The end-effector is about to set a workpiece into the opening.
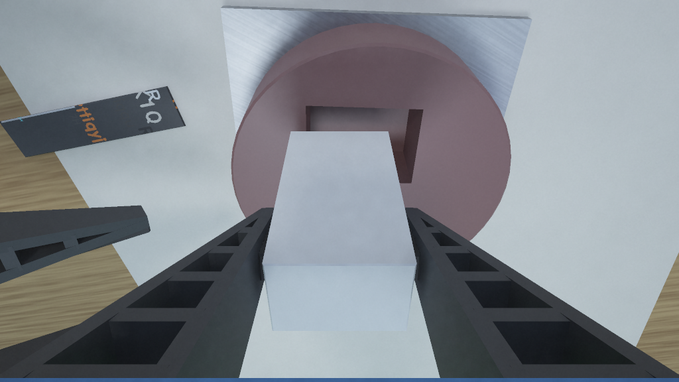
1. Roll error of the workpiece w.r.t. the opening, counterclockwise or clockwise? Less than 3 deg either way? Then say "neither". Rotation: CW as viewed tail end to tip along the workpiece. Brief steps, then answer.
Across its tip, its midline runs from [293, 159] to [385, 159]
Matched to the opening, that would run from [293, 158] to [385, 161]
So it's rolled about 2° counterclockwise
Final answer: neither
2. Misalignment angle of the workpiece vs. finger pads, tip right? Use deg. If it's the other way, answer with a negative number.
0
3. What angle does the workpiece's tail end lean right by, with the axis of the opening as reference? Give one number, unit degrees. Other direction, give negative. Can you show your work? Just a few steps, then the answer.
Tip at [339, 159]
50 mm back along its center line: [339, 284]
If it were straight, that would be at [339, 284]
The difference has a component of 0.0 px right
At about 4.89 px/mm, that's 0.0 / 4.89 = 0.0 mm
Its tail end leans asin(0.0 / 50) = 0° that way
Final answer: 0
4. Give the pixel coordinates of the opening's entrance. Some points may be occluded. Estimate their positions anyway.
[361, 147]
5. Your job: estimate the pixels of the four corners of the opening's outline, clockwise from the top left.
[305, 105], [423, 109], [411, 183], [306, 180]
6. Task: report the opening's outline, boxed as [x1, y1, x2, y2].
[305, 105, 423, 183]
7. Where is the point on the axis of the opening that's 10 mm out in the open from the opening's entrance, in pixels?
[363, 163]
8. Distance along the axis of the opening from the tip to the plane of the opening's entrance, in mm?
7.9 mm
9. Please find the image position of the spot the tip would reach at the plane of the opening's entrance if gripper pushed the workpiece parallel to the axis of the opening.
[339, 147]
